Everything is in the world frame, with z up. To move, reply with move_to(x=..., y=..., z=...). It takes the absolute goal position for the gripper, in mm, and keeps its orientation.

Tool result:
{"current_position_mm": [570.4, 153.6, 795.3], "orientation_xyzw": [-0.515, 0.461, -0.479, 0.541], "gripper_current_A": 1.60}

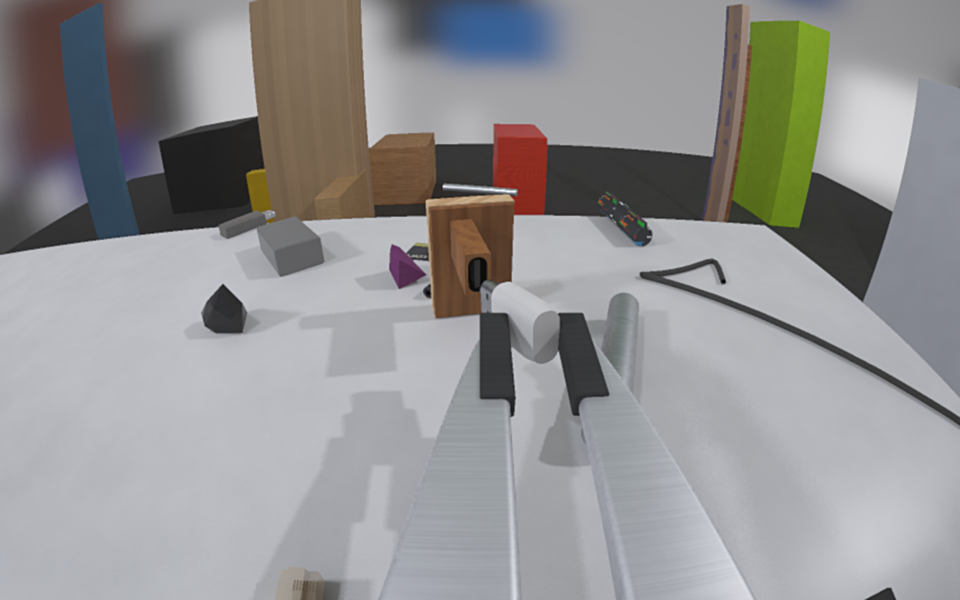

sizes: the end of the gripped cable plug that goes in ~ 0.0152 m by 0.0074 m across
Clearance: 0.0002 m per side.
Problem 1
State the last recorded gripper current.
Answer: 1.60 A
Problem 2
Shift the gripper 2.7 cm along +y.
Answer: move_to(x=570.4, y=180.6, z=795.3)
